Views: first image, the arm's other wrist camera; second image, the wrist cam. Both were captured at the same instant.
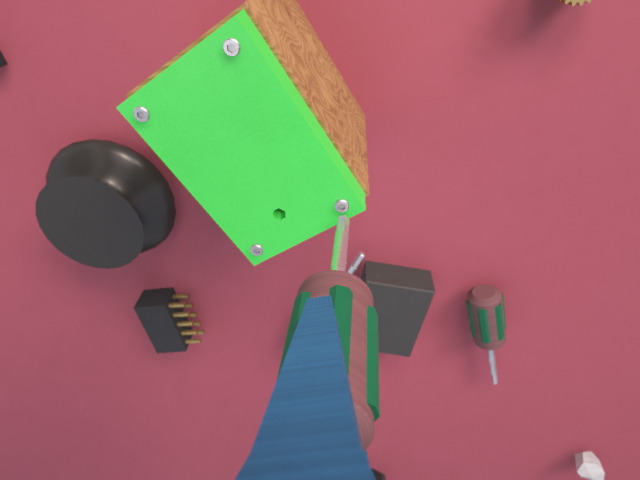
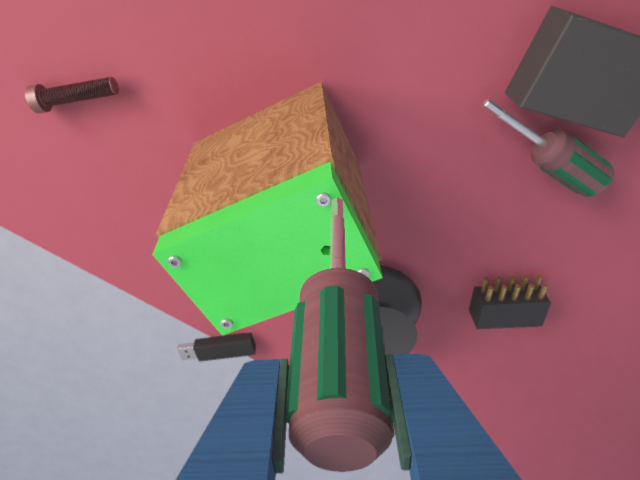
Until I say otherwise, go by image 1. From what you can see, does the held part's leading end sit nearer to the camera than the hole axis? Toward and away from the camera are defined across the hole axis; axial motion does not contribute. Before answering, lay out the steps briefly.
Image 1: tip at (343, 219), hole at (279, 214)
Image 2: tip at (337, 202), hole at (327, 250)
Let g be the gap along the axis, d the offset away from image 1's camera, and s the offset to the right in image 1
s ≈ 20.9 mm
In image 1 it looks -3.3 mm out along the axis: 0.53 g + 0.84 d - 0.11 s = -3.3
In image 2 it looks 4.6 mm across the axis (right is positive): 0.94 d + 0.34 s = 4.6
Solving: g = 2.3 mm, d = -2.7 mm
Final answer: Yes
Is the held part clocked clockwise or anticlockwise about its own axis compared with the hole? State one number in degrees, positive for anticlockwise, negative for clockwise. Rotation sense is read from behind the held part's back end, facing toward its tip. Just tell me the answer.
-21
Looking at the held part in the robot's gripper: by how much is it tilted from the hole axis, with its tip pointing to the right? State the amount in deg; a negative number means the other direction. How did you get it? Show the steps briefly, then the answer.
Tip at (343, 219)
30 mm back along its center line: (337, 273)
If it were straight, that would be at (341, 279)
The difference has a component of 4.8 px to the left
At about 3.75 px/mm, that's 4.8 / 3.75 = 1.3 mm
Its back end leans asin(1.3 / 30) = 2° that way, so its tip points to the right
Final answer: 2
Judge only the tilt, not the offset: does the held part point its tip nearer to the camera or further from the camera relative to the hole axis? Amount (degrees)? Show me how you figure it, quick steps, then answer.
Tip at (343, 219)
30 mm back along its center line: (337, 273)
If it were straight, that would be at (341, 279)
The difference has a component of 4.9 px nearer to the camera
At about 2.94 px/mm, that's 4.9 / 2.94 = 1.7 mm
Its back end leans asin(1.7 / 30) = 3° that way, so its tip points further from the camera
Final answer: Further, 3°
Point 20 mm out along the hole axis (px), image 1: (270, 249)
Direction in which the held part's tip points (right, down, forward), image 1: [0.12, -0.51, 0.85]
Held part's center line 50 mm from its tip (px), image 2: (338, 321)
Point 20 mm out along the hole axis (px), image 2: (330, 289)
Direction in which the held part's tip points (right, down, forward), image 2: [0.05, -0.61, 0.79]
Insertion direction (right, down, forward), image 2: [-0.02, -0.59, 0.81]
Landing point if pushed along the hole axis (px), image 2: (336, 198)
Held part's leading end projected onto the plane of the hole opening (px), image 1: (343, 216)
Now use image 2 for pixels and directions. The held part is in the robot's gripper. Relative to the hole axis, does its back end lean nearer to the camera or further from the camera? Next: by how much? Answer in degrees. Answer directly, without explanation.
Further, 1°
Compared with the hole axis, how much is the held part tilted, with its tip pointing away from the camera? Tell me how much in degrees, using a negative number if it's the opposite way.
-1
